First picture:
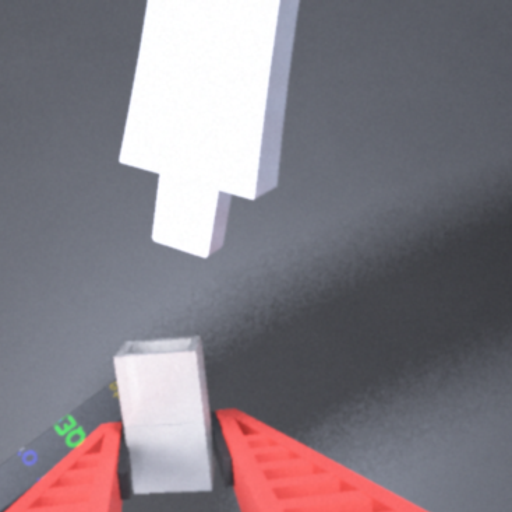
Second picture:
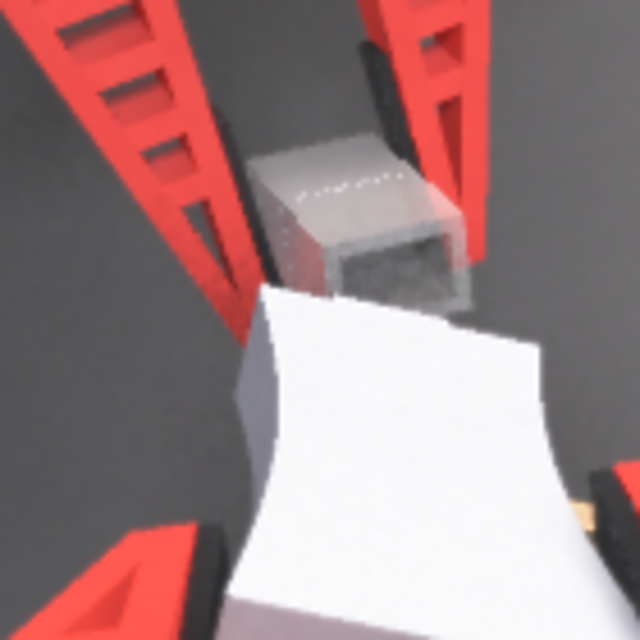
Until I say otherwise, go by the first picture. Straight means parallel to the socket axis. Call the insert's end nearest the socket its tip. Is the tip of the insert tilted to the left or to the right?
The tip is tilted to the left.
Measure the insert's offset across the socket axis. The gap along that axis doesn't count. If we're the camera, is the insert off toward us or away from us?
toward us
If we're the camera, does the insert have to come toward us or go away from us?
away from us
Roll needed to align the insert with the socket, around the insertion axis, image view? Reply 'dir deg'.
ccw 21
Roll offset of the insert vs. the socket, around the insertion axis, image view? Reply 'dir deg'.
cw 21
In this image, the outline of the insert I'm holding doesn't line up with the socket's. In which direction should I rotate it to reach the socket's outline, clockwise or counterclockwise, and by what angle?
Counterclockwise, 21°.
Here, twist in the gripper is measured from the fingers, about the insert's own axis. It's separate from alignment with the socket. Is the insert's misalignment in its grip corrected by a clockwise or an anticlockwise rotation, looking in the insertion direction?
Anticlockwise
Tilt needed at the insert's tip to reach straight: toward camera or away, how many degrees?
Toward, 15°
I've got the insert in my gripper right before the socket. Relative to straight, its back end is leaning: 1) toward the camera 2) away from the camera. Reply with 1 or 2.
1
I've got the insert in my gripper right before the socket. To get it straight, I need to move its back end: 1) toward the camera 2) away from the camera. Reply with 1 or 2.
2
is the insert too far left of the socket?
no
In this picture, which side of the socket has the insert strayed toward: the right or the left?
It has strayed toward the right.
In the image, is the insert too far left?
No
